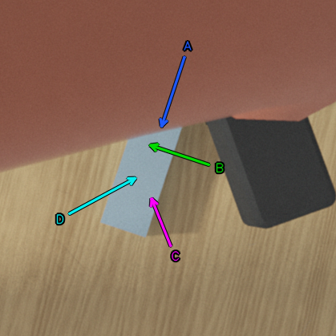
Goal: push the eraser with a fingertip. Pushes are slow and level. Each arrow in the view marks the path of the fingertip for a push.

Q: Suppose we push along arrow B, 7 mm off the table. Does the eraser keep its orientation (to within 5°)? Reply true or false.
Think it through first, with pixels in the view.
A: The push goes from (209, 164) to (150, 145).
In the view, it goes mostly left.
The center of mass is at (141, 174).
The push's line passes above the center of mass.
Pushing left, above the center of mass, turns it counterclockwise.
Answer: false
